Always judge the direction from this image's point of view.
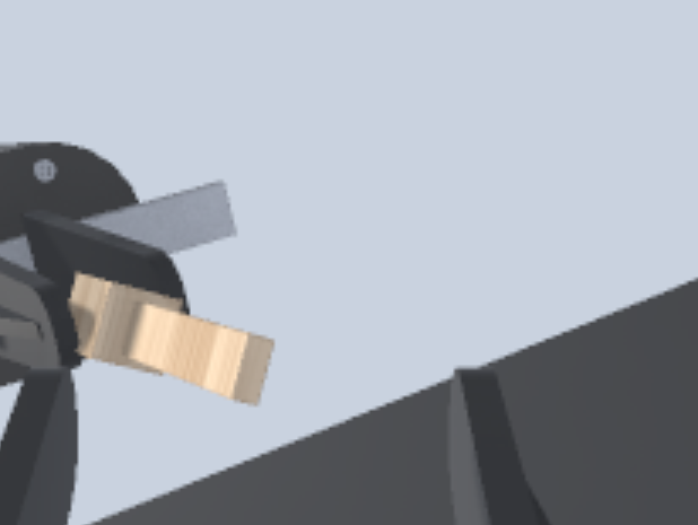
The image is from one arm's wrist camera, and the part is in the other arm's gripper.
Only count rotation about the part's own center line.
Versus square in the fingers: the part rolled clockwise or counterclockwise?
Clockwise
